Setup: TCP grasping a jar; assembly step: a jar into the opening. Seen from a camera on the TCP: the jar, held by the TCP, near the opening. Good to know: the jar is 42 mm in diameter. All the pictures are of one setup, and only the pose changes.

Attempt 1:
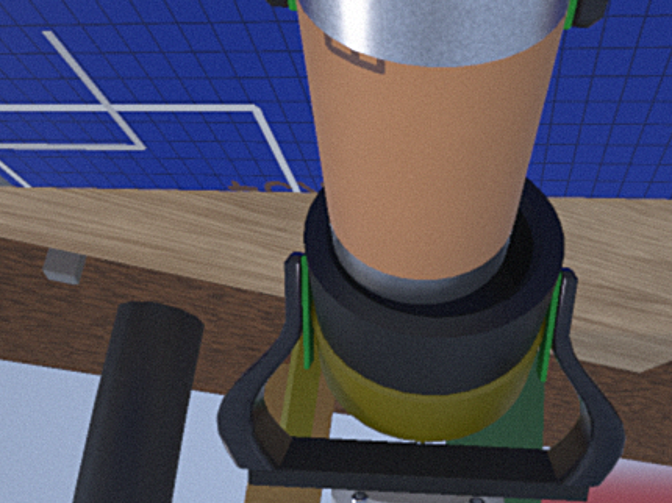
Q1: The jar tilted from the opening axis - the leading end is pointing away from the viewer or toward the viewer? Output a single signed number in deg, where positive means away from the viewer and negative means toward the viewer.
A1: 4.2
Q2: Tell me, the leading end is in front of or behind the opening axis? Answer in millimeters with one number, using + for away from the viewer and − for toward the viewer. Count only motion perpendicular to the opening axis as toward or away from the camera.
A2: -4.0
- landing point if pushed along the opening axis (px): [420, 241]

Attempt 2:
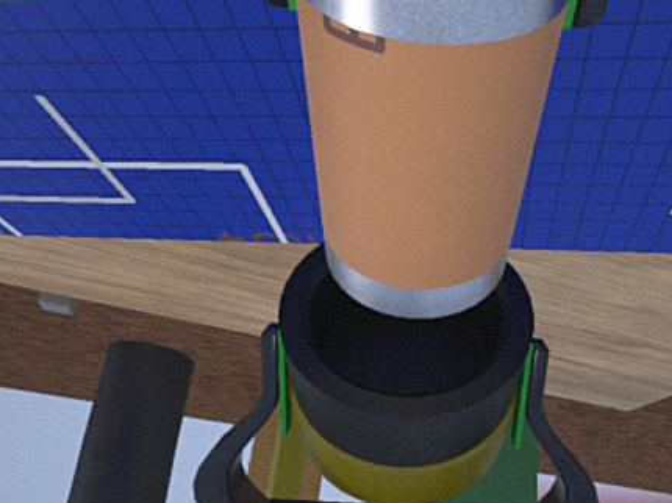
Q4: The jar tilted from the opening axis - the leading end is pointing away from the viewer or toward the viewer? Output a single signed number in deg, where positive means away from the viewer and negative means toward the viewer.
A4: 0.1
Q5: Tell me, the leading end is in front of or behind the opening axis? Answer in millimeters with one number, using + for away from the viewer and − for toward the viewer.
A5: 3.7
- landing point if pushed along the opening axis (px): [413, 296]

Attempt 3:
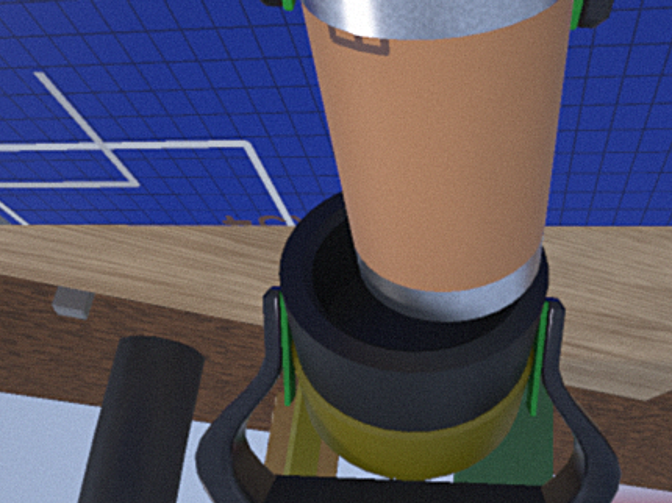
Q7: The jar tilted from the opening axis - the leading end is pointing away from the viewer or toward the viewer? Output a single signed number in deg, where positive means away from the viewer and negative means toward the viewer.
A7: -0.9
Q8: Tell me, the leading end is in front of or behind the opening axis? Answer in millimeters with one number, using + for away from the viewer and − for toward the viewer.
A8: -1.6
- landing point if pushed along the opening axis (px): [448, 268]

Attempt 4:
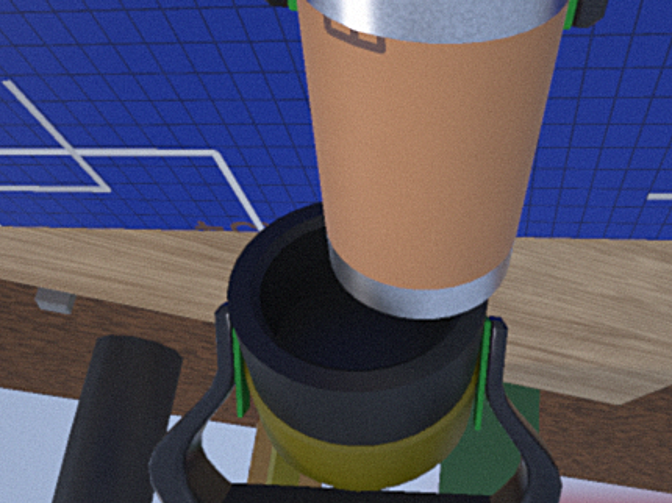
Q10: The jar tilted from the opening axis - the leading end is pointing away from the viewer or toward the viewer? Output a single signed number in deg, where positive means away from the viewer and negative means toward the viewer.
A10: -0.1
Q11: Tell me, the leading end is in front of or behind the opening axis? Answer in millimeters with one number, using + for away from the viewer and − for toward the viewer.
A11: -0.6
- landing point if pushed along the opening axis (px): [418, 284]

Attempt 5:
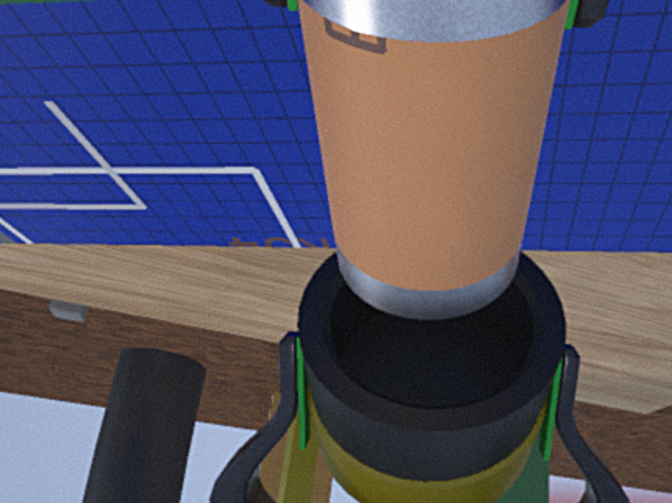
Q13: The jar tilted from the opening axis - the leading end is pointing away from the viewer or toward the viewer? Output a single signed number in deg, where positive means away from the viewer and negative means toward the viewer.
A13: -0.2
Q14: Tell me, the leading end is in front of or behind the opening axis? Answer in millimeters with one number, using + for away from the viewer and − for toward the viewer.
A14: 8.8
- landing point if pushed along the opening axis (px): [426, 286]

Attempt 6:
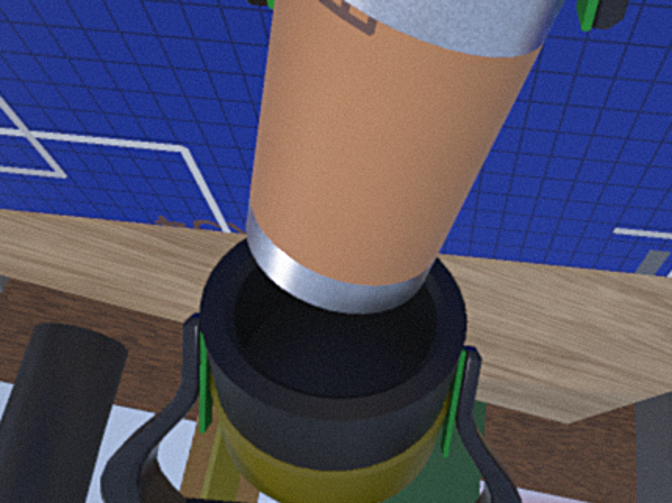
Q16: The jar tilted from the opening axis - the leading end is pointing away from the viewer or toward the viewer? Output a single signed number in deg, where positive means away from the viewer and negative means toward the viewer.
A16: -0.1
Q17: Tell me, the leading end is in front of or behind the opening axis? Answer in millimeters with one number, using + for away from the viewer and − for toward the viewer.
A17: 5.6
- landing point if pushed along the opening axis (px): [337, 288]

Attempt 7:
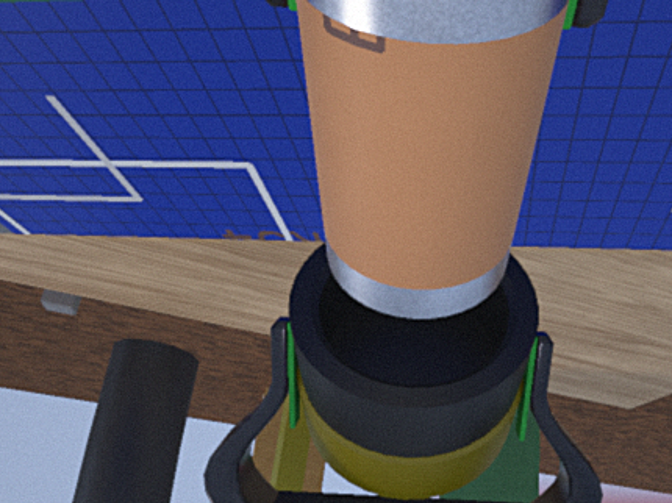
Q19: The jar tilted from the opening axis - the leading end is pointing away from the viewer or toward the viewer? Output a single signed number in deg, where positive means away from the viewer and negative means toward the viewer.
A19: 0.0
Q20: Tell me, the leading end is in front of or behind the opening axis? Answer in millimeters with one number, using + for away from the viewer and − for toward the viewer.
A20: 0.0
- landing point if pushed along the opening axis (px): [415, 300]

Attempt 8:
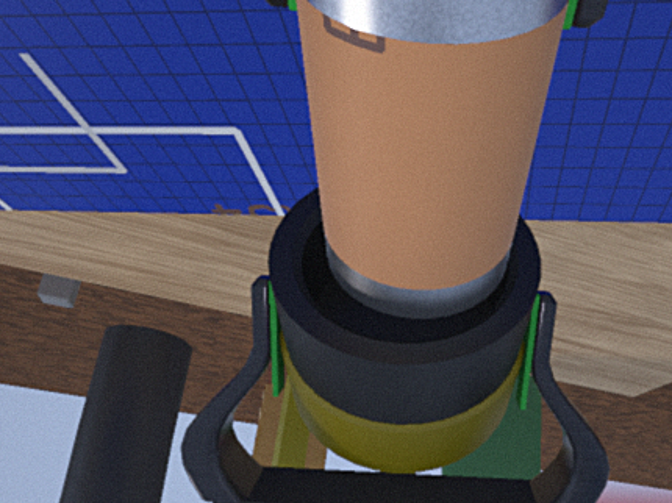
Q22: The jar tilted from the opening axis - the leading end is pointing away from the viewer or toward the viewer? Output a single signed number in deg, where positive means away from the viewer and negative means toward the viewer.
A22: -0.3
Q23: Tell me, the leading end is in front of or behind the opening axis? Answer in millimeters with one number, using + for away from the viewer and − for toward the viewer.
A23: -1.2
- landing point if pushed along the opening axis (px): [417, 257]
